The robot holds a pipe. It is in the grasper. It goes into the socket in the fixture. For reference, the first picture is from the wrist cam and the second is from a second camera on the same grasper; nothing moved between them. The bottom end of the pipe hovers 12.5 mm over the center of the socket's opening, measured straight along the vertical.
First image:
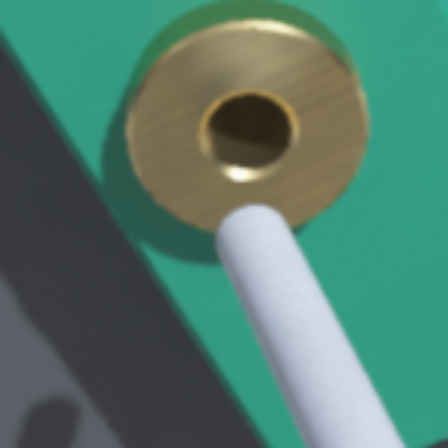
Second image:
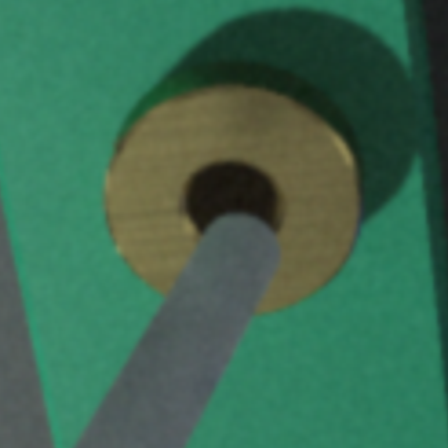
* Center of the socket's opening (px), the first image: (249, 135)
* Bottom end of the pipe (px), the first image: (251, 238)
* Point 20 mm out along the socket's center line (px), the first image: (264, 250)
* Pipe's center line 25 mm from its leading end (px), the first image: (335, 408)
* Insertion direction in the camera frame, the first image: [-0.13, -0.52, 0.85]
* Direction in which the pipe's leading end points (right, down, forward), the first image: [-0.30, -0.50, 0.81]
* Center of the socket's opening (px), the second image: (231, 207)
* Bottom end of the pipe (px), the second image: (241, 250)
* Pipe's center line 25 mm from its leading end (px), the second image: (150, 411)
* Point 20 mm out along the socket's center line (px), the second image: (212, 333)
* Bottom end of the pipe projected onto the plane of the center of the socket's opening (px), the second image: (251, 176)
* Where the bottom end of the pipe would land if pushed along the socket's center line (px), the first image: (243, 167)
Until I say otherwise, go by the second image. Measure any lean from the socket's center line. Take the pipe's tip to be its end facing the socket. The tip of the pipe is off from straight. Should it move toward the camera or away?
toward
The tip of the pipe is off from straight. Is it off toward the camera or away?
away
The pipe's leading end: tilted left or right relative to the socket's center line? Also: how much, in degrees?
Right, 10°
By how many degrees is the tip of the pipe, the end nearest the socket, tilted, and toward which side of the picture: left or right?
10° to the right
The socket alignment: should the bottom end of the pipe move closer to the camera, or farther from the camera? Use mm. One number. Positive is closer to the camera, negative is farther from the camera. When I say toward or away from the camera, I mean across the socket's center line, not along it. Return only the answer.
-3.0
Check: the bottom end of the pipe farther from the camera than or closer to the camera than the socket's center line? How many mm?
Closer, 3.0 mm
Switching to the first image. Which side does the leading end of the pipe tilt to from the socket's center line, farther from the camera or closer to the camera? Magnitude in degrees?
Closer, 1°
